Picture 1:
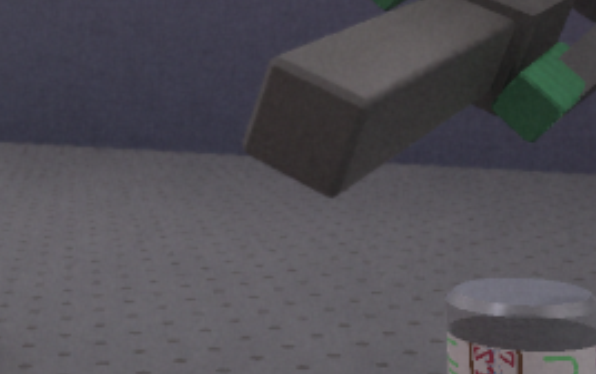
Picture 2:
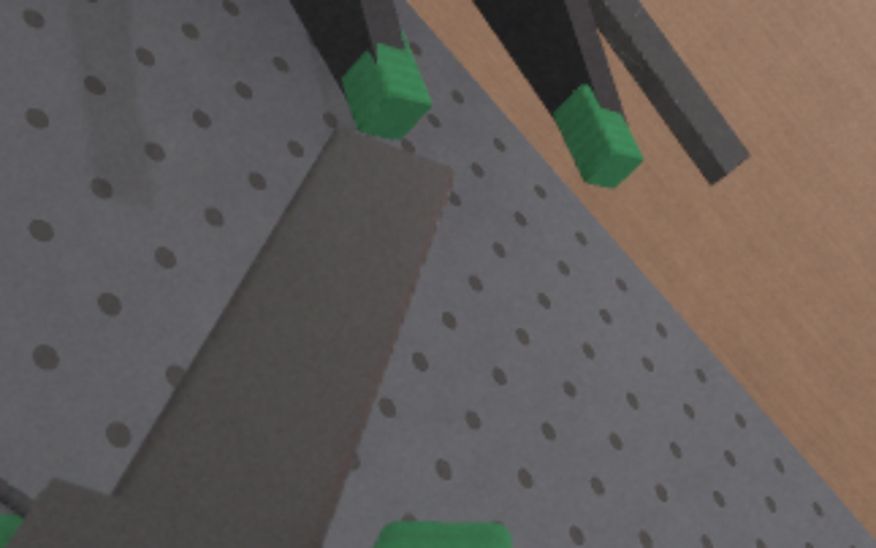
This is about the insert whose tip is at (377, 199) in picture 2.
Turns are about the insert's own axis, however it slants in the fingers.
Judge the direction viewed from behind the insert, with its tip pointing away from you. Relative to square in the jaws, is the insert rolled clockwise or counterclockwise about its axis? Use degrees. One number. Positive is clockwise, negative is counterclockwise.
19.9
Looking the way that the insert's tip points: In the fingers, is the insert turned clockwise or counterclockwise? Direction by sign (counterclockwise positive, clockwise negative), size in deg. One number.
-19.9
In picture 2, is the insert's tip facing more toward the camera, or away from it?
away
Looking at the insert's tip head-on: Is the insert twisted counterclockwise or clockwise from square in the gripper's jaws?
counterclockwise
